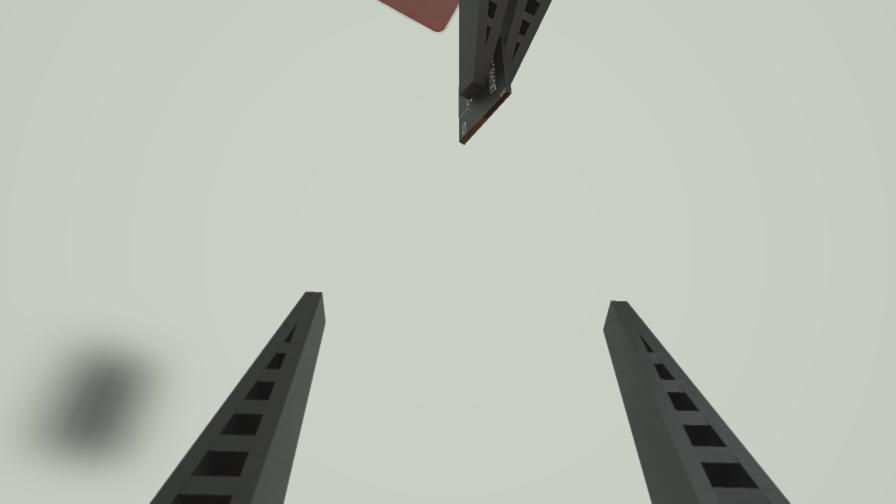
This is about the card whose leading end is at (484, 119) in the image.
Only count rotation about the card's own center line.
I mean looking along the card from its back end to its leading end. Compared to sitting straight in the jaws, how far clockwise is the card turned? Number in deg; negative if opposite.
-6.2
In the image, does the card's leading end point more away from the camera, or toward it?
toward
